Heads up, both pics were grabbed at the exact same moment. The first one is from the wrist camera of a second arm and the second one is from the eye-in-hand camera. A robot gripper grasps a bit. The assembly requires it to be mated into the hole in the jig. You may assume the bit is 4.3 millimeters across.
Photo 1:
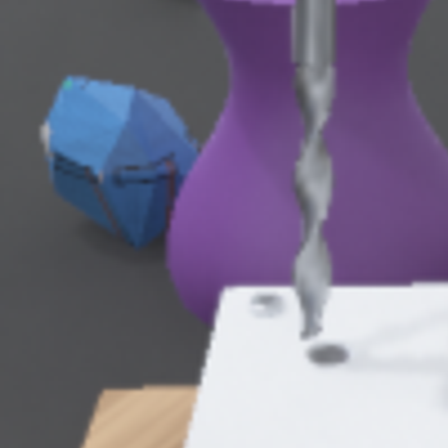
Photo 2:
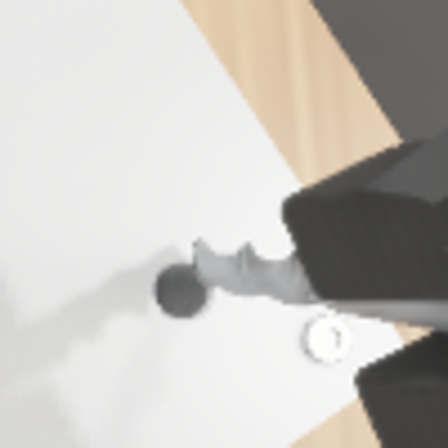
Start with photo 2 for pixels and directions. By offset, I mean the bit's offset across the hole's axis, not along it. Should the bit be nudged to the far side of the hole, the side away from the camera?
No
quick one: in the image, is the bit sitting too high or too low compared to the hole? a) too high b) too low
a
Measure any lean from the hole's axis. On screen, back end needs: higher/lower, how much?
Higher, 7°
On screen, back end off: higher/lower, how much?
Lower, 7°
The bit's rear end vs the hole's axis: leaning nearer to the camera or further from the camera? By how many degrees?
0 degrees
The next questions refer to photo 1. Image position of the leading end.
(311,332)
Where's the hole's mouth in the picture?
(329,352)
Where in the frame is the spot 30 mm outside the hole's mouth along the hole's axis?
(320,101)
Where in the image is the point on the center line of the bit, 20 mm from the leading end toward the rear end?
(313,157)
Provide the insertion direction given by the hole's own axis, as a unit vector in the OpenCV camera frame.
[0.00, 0.93, 0.36]
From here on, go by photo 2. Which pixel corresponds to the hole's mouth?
(183,290)
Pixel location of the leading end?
(204,263)
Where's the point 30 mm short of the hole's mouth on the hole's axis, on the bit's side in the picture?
(306,261)
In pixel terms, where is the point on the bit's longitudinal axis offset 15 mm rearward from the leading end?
(270,272)
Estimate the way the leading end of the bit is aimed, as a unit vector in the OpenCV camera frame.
[-0.21, -0.09, 0.97]
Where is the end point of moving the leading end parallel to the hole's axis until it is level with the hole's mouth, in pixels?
(192,266)
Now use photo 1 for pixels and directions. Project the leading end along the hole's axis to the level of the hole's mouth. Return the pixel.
(312,358)
